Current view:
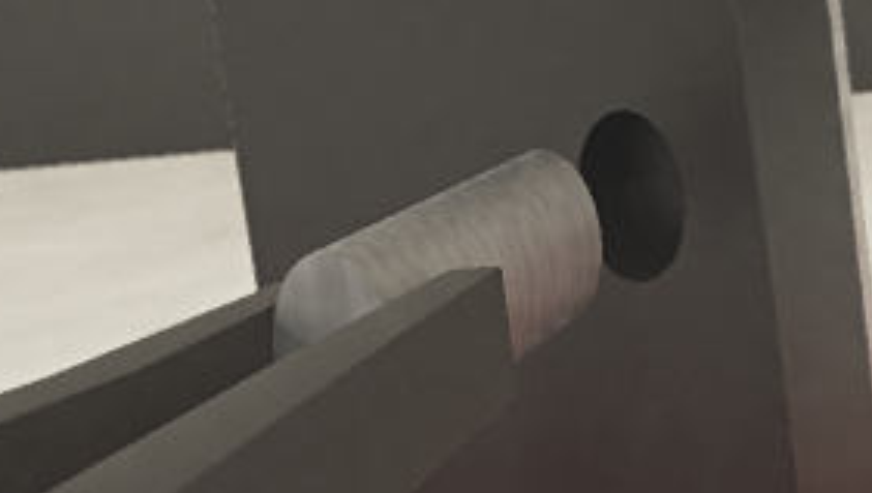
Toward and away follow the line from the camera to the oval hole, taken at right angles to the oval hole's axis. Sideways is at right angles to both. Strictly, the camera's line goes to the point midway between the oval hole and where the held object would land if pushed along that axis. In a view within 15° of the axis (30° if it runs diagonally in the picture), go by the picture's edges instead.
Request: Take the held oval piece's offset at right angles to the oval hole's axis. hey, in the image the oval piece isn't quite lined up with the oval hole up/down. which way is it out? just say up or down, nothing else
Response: up

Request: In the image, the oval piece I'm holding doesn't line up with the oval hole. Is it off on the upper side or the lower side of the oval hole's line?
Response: upper

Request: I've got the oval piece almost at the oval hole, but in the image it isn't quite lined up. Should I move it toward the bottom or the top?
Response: bottom
